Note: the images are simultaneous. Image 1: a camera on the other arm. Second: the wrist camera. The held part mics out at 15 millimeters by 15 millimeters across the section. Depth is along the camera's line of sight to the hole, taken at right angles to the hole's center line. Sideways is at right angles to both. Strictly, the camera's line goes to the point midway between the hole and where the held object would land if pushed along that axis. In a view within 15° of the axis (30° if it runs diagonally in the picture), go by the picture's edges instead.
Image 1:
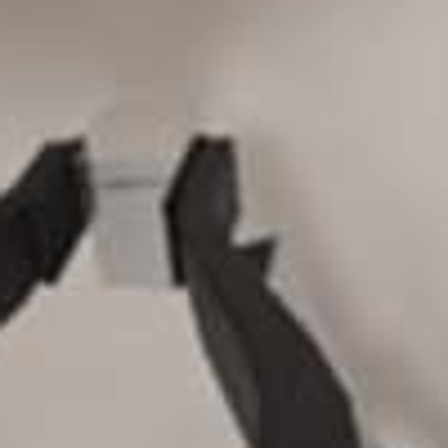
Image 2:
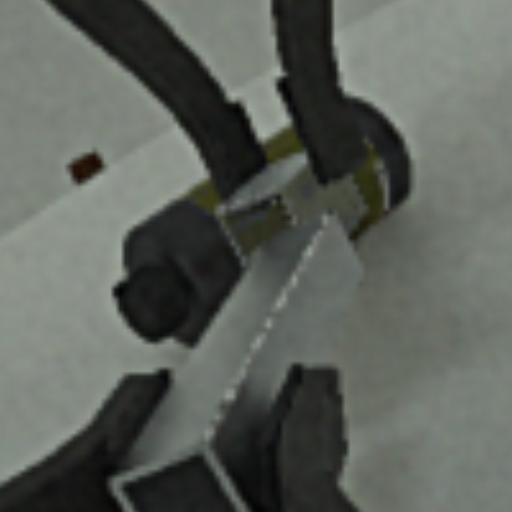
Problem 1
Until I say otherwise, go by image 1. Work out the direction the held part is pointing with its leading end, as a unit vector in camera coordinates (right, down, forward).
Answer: [-0.29, -0.80, -0.52]
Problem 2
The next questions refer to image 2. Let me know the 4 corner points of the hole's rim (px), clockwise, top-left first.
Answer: (221,216), (278,193), (312,258), (255,279)
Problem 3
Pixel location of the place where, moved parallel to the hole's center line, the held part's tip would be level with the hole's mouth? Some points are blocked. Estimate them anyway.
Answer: (327,244)
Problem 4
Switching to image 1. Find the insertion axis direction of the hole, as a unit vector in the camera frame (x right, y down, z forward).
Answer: [-0.01, -0.83, -0.56]
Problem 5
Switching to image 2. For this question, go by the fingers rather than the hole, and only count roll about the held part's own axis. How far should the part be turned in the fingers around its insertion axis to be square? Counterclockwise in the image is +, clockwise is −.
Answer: -21°
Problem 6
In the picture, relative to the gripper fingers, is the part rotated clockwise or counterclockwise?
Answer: It's rotated counterclockwise.
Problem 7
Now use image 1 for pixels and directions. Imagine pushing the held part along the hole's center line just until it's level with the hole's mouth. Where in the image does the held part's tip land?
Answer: (237,239)
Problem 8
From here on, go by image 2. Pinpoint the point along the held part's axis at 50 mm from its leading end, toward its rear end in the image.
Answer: (262,357)
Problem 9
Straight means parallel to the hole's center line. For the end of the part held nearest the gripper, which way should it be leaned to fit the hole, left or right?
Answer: left
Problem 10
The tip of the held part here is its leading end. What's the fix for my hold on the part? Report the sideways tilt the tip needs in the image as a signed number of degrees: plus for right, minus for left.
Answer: 5°
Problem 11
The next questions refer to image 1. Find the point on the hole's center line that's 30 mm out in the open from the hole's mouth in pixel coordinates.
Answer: (188,380)
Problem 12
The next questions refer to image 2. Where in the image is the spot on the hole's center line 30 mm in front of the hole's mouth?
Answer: (196,305)
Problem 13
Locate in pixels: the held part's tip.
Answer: (316,256)
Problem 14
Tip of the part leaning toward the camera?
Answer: No
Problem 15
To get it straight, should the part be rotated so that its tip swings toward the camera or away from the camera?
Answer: Toward the camera
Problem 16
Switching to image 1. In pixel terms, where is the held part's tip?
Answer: (240,264)
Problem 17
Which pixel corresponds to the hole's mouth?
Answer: (163,259)
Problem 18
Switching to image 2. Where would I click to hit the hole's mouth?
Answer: (266,237)
